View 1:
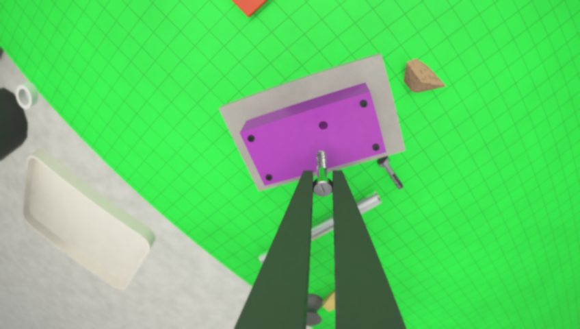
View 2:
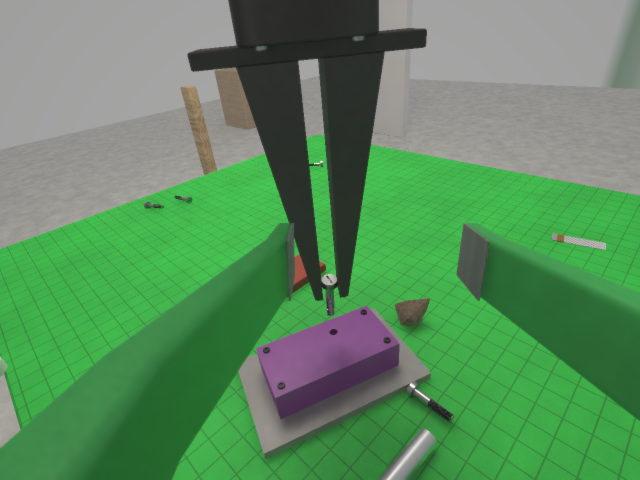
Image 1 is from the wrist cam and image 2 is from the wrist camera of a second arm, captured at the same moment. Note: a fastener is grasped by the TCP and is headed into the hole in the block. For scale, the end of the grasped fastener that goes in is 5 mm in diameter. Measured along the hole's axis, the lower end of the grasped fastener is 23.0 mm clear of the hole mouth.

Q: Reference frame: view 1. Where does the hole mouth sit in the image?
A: (323, 125)

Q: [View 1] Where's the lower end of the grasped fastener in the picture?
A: (321, 154)

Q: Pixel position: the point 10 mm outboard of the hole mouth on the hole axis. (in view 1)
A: (323, 132)

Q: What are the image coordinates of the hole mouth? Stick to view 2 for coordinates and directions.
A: (333, 331)

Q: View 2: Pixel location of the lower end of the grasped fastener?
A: (330, 313)

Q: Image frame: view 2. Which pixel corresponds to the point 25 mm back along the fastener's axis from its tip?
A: (329, 283)

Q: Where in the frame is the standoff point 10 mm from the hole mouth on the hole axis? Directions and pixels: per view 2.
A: (332, 320)

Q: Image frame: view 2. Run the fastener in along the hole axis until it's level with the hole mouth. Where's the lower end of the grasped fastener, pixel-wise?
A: (333, 340)

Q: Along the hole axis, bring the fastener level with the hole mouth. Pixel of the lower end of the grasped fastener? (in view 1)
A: (321, 136)

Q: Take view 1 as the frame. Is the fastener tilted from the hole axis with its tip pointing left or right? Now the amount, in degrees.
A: Left, 2°

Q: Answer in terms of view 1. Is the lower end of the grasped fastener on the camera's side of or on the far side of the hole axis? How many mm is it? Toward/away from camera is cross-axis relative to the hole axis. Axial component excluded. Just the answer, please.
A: Far side, 6.8 mm

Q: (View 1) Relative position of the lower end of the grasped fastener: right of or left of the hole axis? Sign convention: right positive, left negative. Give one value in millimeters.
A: -1.2

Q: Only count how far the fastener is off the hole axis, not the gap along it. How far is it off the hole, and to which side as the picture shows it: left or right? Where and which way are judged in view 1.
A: 1.2 mm to the left

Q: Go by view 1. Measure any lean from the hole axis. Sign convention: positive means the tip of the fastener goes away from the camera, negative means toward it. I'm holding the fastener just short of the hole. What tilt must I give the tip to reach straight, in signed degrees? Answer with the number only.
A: 7

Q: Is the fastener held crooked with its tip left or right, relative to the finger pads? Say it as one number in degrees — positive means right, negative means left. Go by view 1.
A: -2
